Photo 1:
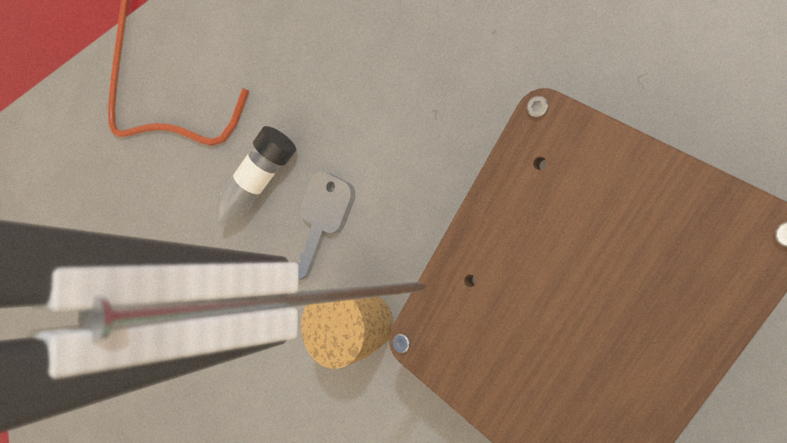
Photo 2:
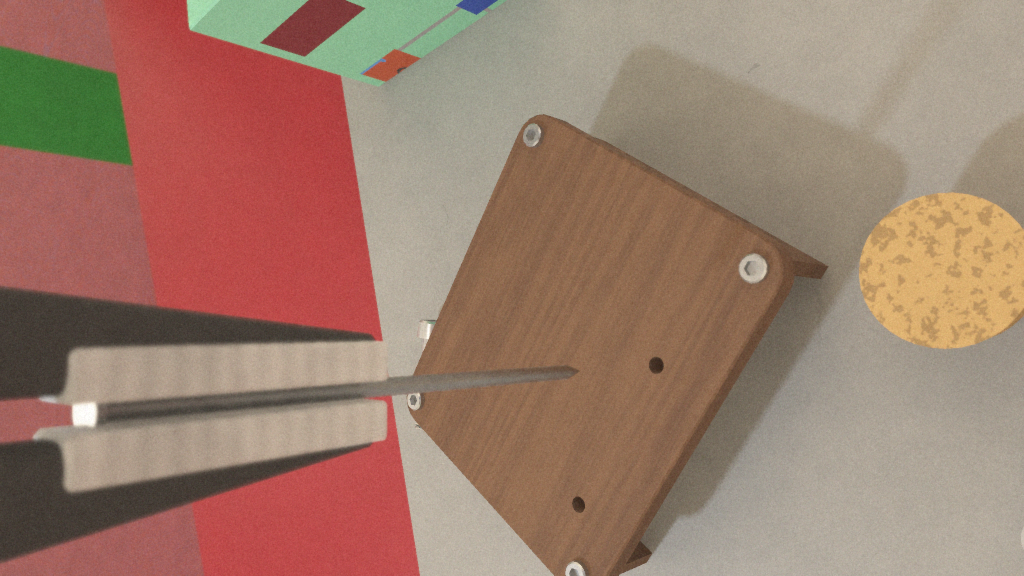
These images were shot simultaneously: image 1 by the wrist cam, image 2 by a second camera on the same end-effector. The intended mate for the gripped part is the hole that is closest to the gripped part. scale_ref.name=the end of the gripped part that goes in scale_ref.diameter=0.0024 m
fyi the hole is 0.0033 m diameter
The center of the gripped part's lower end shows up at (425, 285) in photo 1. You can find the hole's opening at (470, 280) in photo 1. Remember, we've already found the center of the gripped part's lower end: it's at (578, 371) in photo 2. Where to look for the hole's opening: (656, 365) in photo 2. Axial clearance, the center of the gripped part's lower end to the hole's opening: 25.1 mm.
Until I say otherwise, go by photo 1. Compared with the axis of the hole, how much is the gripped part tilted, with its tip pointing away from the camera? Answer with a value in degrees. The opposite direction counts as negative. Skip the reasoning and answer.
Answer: -1
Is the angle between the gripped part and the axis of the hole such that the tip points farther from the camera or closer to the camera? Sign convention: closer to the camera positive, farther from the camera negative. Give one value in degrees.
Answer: 1
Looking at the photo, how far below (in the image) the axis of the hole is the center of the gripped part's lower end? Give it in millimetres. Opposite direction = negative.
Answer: 0
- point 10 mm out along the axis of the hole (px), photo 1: (453, 282)
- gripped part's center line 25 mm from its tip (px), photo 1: (361, 292)
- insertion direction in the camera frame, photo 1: [0.51, 0.05, 0.86]
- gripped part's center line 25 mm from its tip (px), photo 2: (477, 379)
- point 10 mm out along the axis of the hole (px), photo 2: (627, 367)
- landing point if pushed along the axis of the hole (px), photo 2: (656, 365)
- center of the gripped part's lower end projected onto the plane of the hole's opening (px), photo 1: (470, 280)
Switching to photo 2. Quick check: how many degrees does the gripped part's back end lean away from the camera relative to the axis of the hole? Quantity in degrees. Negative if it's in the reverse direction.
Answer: -1
